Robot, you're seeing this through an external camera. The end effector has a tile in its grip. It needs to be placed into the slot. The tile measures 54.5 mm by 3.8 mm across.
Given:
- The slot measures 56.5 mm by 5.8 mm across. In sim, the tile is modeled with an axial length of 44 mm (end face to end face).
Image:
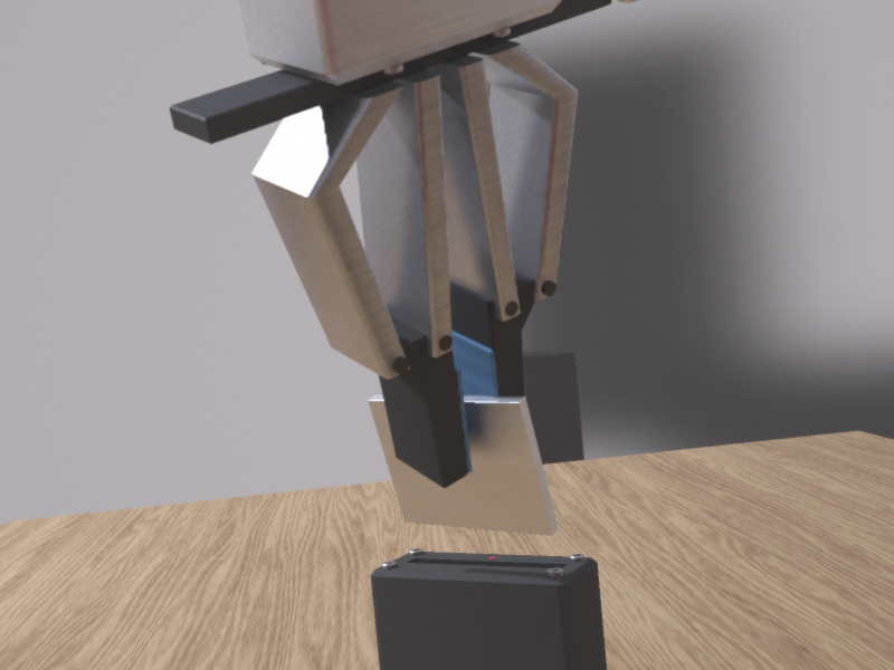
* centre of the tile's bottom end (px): [478, 525]
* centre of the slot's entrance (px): [484, 563]
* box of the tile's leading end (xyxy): [404, 516, 558, 536]
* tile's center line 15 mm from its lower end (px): [466, 483]
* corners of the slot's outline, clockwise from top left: [406, 562], [414, 558], [568, 564], [561, 568]
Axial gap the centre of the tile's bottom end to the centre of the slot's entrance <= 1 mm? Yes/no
no
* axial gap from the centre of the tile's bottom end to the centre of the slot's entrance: 16.1 mm
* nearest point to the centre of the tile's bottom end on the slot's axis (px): [480, 514]
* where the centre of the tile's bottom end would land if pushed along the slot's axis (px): [483, 577]
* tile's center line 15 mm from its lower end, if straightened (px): [474, 477]
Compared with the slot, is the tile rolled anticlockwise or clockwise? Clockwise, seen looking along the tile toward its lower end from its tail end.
clockwise
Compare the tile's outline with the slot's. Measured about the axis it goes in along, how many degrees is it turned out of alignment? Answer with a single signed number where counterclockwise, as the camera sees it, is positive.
-6 degrees
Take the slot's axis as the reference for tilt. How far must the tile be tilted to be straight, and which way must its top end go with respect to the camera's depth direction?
17 degrees, top end away from the camera
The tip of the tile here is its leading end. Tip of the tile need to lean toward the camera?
Yes
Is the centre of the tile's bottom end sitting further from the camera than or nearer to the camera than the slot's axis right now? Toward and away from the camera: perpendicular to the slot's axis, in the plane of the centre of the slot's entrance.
nearer
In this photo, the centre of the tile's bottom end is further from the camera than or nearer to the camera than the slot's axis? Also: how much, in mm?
nearer, 17.3 mm
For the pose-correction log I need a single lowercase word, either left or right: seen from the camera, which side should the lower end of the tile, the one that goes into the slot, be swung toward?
left
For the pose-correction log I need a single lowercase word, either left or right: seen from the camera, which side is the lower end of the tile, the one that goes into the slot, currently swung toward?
right
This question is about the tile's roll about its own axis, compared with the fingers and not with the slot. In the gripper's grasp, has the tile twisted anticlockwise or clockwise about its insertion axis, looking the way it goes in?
Anticlockwise
